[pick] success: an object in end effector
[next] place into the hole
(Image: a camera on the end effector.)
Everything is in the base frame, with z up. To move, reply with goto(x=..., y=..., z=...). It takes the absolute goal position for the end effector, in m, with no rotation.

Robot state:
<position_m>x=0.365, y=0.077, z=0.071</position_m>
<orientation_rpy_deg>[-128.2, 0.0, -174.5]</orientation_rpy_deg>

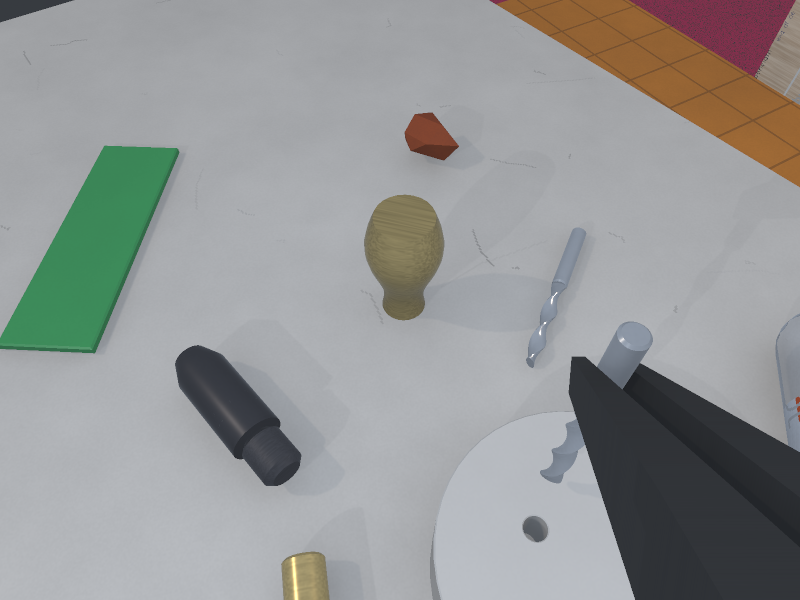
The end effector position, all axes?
x=0.365, y=0.077, z=0.071
